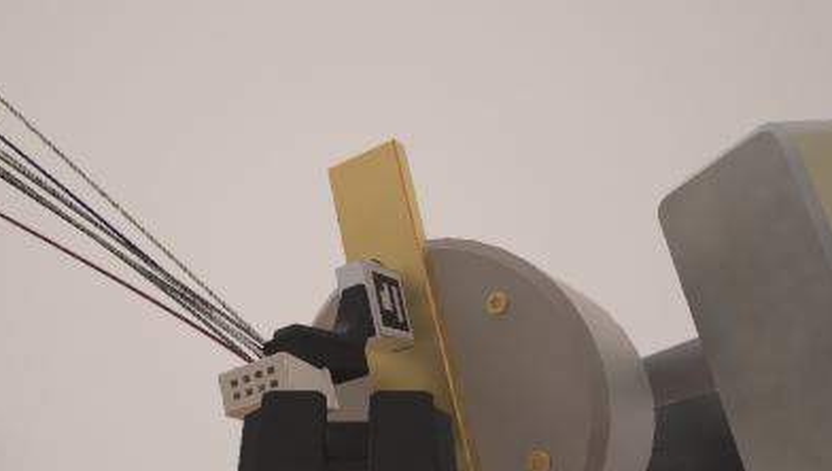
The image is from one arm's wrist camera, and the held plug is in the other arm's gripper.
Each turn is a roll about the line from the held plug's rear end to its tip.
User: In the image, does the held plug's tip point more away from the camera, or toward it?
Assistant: toward
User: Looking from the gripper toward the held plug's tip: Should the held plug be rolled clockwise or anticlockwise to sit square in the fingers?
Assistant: anticlockwise
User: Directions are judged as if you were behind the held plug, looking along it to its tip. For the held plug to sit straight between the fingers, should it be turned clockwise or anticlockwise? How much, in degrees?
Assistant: anticlockwise, 5°
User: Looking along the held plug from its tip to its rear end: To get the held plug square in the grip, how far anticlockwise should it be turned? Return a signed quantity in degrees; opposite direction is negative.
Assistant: -5
